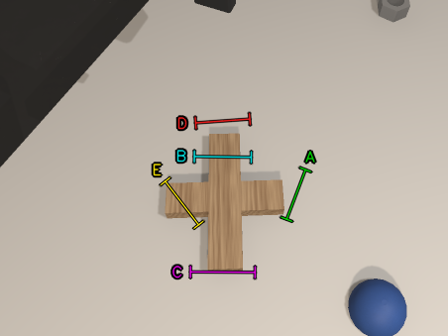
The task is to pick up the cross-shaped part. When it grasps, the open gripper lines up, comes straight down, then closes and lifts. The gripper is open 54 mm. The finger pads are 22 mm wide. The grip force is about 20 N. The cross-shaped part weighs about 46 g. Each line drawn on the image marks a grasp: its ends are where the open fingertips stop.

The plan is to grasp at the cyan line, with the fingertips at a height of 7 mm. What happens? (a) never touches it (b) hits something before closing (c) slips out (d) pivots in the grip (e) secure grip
e
